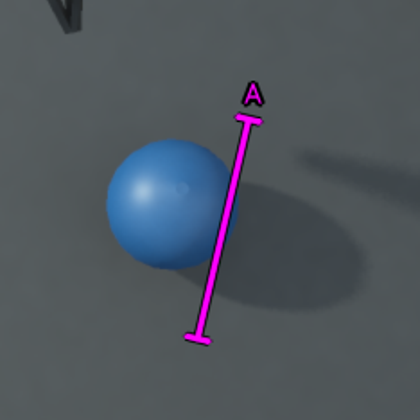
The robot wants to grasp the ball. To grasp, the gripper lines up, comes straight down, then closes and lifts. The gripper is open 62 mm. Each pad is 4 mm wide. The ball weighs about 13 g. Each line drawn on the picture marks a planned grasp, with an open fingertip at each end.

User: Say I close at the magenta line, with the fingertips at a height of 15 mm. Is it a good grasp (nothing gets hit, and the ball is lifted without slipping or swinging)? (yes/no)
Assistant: no
